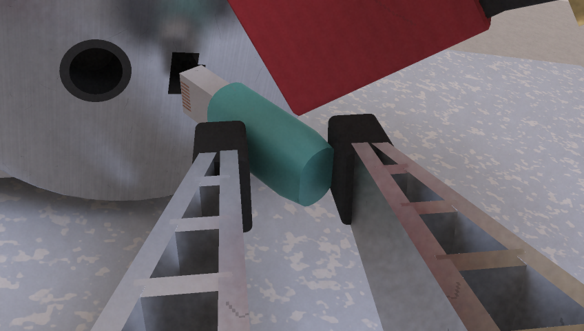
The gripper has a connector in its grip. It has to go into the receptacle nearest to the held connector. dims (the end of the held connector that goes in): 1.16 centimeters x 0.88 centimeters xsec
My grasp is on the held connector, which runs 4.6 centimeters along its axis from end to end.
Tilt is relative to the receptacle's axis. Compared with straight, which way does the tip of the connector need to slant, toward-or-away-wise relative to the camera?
Away from the camera

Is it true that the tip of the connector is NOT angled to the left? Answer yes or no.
no

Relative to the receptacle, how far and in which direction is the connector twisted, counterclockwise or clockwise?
It's twisted 12° counterclockwise.

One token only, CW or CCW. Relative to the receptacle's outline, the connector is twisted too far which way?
CCW

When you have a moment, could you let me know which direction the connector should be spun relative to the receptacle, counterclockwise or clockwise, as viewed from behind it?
Clockwise

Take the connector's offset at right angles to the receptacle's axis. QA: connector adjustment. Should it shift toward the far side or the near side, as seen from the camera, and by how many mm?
Far side, 0.8 mm
